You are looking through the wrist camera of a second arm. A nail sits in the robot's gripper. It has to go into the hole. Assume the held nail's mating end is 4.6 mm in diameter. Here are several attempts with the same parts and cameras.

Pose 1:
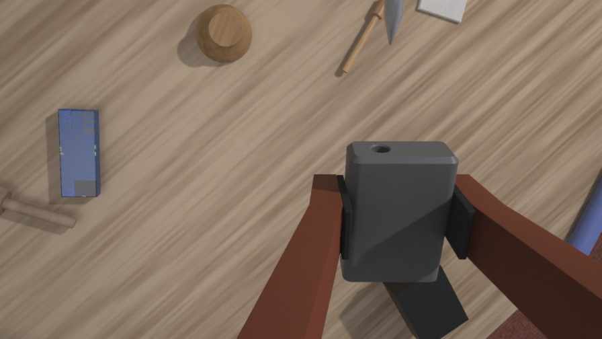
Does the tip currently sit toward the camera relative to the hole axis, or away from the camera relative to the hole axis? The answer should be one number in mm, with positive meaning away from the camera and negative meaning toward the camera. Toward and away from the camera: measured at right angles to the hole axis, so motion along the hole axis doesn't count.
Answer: 0.0

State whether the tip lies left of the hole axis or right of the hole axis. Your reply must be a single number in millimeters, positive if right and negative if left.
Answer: 0.0

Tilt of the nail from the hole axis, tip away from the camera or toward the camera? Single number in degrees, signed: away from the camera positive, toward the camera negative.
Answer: 0

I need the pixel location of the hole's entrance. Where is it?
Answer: (380, 148)

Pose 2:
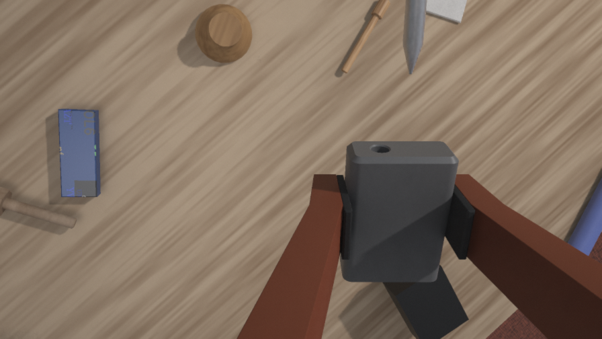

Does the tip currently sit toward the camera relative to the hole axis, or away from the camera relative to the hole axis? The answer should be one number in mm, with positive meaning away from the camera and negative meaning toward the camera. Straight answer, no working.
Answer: -4.4

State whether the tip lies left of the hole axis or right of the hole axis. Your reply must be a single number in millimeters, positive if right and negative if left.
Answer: 5.4

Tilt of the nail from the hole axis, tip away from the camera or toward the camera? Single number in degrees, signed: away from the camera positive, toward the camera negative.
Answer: -3

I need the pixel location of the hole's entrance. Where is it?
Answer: (380, 148)

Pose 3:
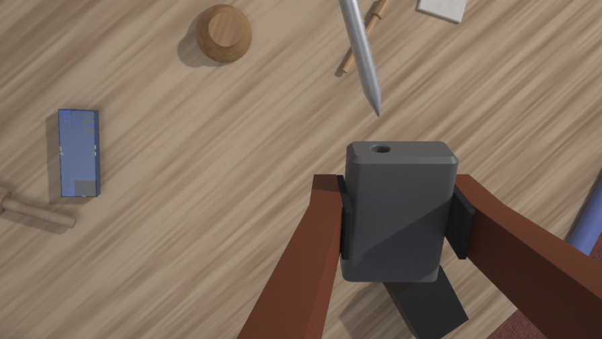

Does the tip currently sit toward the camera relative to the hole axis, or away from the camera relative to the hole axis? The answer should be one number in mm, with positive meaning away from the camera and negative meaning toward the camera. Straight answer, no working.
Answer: 1.2

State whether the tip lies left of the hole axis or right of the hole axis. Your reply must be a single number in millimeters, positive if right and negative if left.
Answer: -1.1

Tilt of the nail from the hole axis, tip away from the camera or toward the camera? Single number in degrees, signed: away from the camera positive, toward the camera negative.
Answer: -6

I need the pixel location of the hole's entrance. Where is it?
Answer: (380, 148)

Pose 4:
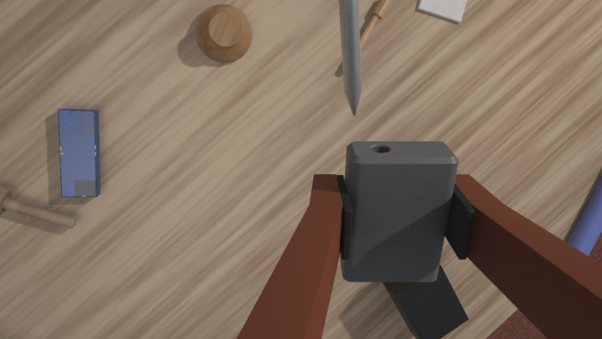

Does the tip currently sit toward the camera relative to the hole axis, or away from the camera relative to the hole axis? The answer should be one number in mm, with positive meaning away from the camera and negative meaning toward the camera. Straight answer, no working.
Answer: 0.3

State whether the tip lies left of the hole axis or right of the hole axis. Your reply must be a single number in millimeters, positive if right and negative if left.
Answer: -7.6

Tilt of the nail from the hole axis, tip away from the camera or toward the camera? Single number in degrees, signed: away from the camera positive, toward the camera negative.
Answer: 7

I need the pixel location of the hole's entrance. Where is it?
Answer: (380, 148)

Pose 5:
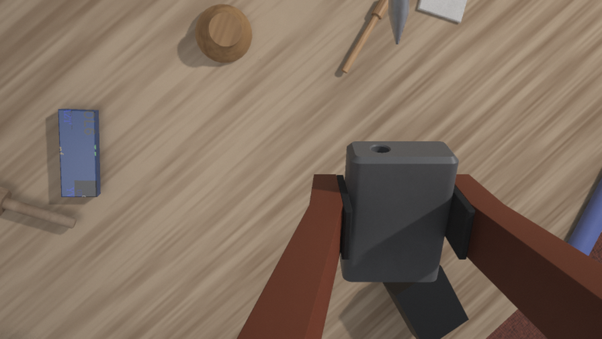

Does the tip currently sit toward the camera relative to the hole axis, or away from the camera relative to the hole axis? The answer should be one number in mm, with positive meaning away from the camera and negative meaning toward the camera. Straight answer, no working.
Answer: -4.6

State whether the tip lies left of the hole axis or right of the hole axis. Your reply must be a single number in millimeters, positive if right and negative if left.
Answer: 1.6

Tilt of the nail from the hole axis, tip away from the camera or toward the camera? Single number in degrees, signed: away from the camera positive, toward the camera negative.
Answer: 4

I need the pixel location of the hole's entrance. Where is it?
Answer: (380, 148)

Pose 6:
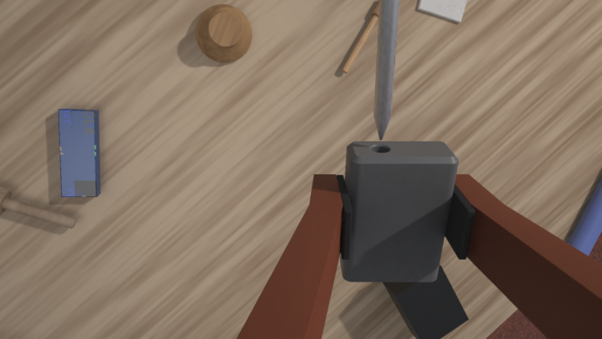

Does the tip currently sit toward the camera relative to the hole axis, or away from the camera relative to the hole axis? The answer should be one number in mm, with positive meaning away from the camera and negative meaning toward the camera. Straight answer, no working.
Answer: 0.1

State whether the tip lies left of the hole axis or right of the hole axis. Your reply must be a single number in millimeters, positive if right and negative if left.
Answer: -0.1

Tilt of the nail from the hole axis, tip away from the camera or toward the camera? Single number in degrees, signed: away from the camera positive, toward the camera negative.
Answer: 2

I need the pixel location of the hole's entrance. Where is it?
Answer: (380, 148)

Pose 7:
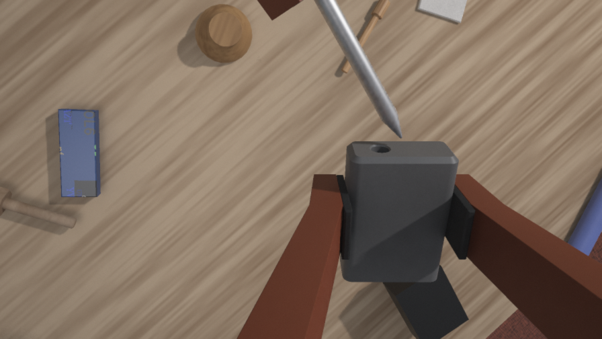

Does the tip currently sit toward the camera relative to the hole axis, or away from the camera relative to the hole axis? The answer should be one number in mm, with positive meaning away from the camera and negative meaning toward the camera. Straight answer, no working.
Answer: 2.6

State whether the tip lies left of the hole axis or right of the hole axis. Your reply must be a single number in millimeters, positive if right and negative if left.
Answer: 5.3

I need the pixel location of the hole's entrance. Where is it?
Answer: (380, 148)

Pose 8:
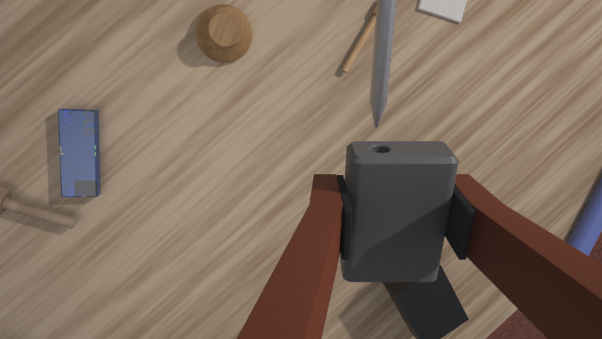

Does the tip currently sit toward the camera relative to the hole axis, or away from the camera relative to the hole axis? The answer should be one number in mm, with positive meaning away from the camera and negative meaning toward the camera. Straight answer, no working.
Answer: 1.4

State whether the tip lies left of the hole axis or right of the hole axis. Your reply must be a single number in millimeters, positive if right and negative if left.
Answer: -1.6

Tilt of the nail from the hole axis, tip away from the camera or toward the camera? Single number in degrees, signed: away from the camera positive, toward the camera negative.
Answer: 0

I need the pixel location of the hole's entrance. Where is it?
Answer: (380, 148)
